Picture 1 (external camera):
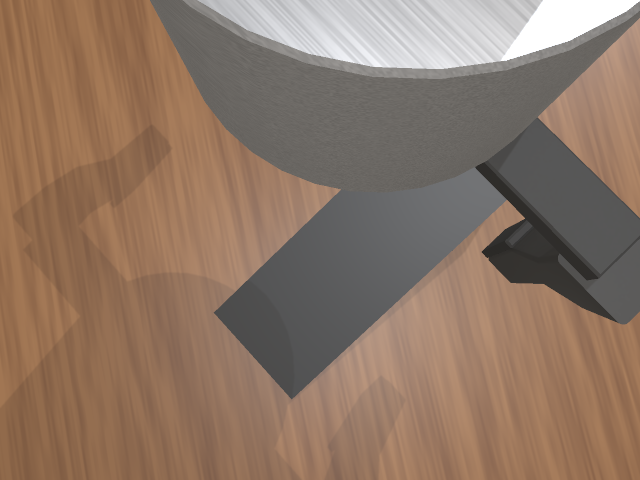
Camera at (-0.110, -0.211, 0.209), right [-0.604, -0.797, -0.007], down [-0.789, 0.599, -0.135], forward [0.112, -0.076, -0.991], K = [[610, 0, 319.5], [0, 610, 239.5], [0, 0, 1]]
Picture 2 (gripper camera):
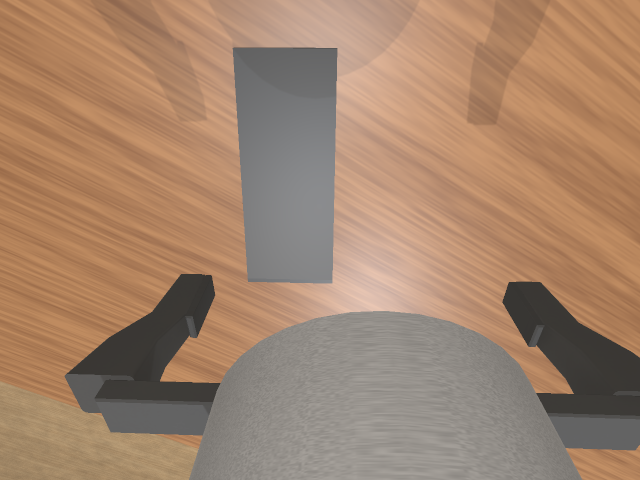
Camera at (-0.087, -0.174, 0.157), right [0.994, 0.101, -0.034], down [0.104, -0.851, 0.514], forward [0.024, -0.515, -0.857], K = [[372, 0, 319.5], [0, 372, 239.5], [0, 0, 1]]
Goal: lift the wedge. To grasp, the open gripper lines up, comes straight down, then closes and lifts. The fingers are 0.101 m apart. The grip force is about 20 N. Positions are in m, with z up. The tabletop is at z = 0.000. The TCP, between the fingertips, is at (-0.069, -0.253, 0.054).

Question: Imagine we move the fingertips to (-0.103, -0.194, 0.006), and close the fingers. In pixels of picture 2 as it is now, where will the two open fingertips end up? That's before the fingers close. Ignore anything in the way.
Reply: (152, 72) and (421, 74)

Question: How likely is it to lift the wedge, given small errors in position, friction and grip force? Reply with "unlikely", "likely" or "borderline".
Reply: unlikely

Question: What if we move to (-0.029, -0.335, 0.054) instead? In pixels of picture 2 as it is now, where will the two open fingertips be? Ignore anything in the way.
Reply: (307, 431) and (527, 438)

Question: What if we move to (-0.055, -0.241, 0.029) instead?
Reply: (266, 226) and (526, 231)

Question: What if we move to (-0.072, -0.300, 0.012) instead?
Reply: (234, 306) and (433, 311)
